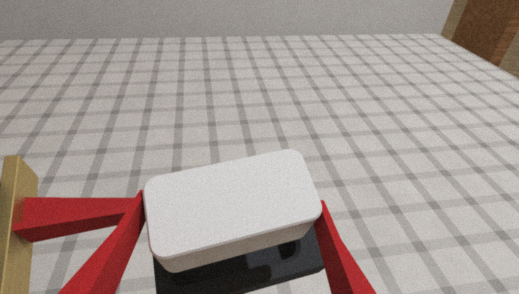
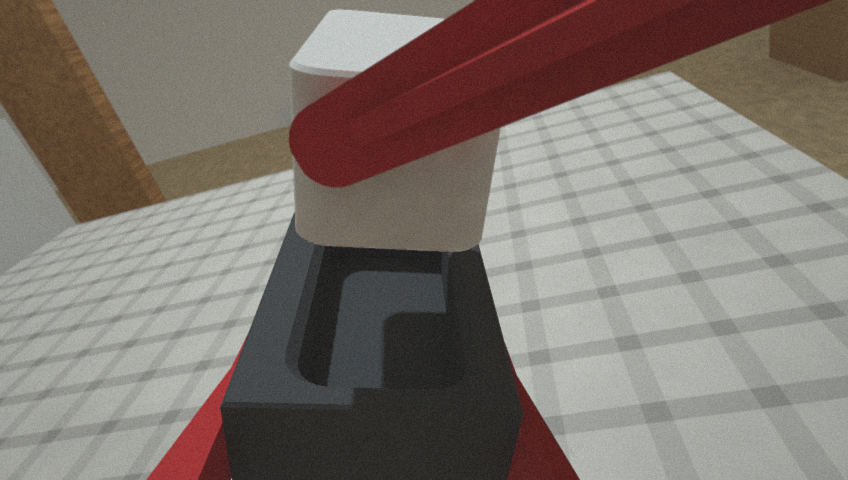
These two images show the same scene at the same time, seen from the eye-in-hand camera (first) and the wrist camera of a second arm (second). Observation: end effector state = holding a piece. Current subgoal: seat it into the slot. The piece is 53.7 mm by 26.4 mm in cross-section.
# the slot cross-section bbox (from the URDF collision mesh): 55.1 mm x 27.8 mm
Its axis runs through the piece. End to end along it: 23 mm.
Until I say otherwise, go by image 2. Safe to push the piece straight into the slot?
Yes. It's lined up and straight, so guide it straight in.
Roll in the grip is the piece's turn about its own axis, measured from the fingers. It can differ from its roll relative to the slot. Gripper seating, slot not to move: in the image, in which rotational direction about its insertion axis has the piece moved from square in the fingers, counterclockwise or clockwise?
Counterclockwise
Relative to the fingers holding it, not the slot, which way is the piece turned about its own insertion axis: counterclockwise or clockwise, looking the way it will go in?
Counterclockwise
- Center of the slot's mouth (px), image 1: (231, 238)
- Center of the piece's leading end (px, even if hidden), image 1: (232, 220)
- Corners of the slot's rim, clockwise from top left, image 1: (162, 222), (281, 196), (300, 254), (170, 288)
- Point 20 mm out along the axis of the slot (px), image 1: (232, 223)
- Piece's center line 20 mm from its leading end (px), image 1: (233, 200)
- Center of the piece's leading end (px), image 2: (389, 172)
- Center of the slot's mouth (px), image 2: (386, 278)
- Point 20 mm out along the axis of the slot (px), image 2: (391, 187)
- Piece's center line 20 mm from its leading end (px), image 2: (396, 56)
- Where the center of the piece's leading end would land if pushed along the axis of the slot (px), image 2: (383, 278)
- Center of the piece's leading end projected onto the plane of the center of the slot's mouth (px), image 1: (230, 237)
